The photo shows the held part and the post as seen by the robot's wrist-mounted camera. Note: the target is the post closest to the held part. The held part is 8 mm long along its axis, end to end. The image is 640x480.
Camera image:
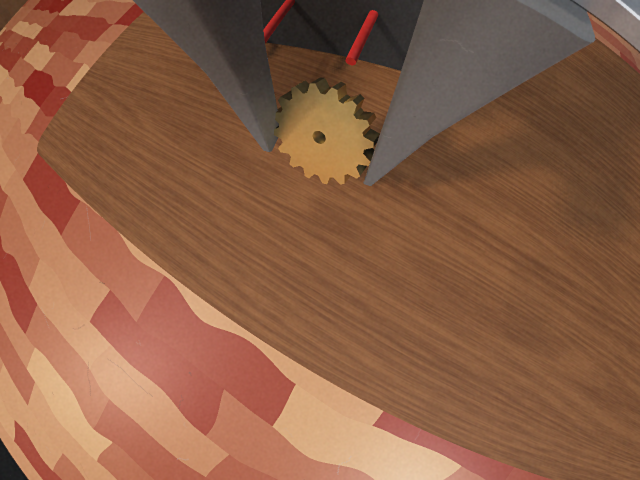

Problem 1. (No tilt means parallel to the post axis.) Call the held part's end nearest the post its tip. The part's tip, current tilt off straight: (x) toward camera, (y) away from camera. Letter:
y
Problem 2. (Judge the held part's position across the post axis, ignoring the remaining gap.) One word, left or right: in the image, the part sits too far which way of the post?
right
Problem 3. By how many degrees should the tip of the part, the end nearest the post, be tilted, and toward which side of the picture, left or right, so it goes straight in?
14° to the left
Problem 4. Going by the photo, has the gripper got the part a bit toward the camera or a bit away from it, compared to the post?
A bit away from the camera, 1.4 mm.
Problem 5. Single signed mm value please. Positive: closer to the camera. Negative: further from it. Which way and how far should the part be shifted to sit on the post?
1.4
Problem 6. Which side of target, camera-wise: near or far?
Far.
